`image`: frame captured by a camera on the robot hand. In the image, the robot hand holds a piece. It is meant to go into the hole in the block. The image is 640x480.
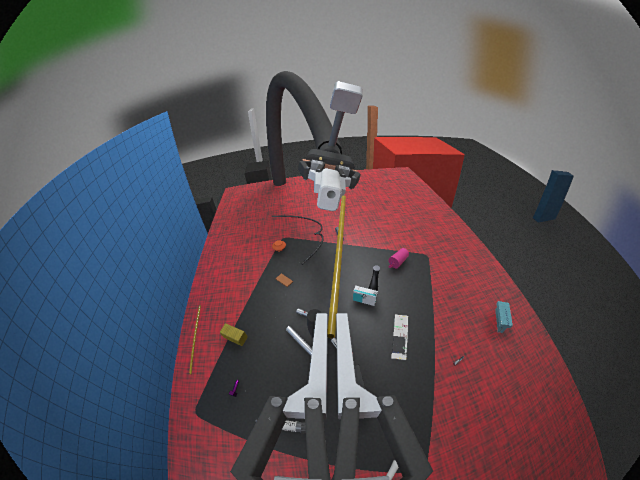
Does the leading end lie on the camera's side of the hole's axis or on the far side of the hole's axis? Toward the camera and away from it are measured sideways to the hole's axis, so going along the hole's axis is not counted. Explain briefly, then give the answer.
Leading end at [343, 197], hole at [331, 194]
Gap along the axis ≈ 4.9 mm
Pushed straight in, it lands at [343, 195]
Its miss has a component of 2.1 px away from the camera
Scale that way ≈ 0.84 px/mm
Offset = 2.1 / 0.84 = 2.5 mm
=> Far side
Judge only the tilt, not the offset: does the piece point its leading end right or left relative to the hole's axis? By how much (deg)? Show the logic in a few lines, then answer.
Leading end at [343, 197]
50 mm back along its center line: [341, 220]
If it were straight, that would be at [346, 218]
The difference has a component of 5.1 px left
At about 1.11 px/mm, that's 5.1 / 1.11 = 4.6 mm
Its back end leans asin(4.6 / 50) = 5° that way, so its leading end points right
=> 5° right
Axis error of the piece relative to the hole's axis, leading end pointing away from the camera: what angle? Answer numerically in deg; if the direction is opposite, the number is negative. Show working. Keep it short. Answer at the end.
Leading end at [343, 197]
50 mm back along its center line: [341, 220]
If it were straight, that would be at [346, 218]
The difference has a component of 1.9 px away from the camera
At about 0.98 px/mm, that's 1.9 / 0.98 = 1.9 mm
Its back end leans asin(1.9 / 50) = 2° that way, so its leading end points towards the camera
=> -2
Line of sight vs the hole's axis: 21°
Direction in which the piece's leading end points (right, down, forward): [0.10, -0.58, 0.81]
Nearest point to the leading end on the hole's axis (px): [331, 196]
